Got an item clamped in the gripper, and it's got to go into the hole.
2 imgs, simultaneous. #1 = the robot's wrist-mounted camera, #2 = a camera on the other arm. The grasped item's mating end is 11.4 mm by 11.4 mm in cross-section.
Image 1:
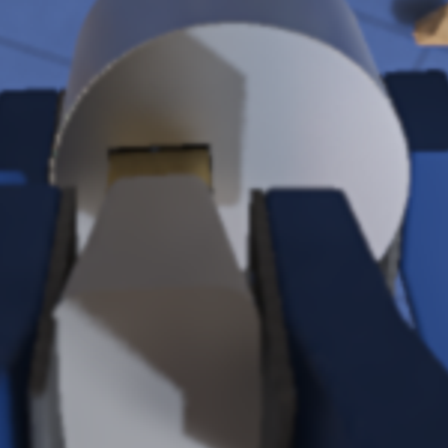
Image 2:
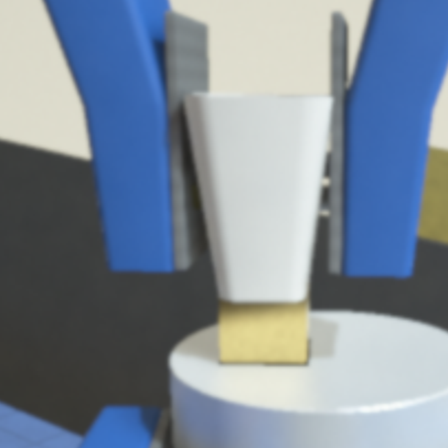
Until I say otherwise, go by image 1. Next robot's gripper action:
It's lined up and straight, so slide it straight in.
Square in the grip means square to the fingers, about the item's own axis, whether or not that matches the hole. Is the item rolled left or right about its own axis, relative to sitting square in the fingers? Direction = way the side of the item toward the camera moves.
Left
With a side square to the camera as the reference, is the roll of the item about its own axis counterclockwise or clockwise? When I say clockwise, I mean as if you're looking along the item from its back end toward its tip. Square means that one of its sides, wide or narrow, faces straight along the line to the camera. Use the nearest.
Counterclockwise
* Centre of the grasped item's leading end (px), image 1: x=161, y=191
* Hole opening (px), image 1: x=161, y=189
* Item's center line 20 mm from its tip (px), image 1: x=161, y=296
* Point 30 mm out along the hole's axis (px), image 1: x=159, y=360
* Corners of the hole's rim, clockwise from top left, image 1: x=109, y=149, x=208, y=144, x=212, y=229, x=116, y=233
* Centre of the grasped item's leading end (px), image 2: x=266, y=350
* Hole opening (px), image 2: x=266, y=351
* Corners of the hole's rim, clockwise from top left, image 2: x=230, y=338, x=309, y=339, x=307, y=365, x=219, y=364
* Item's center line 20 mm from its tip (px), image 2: x=265, y=208
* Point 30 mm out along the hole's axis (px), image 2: x=264, y=133
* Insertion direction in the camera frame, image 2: [-0.01, 0.97, 0.25]
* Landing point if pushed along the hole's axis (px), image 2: x=266, y=351
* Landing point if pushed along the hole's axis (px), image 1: x=161, y=190
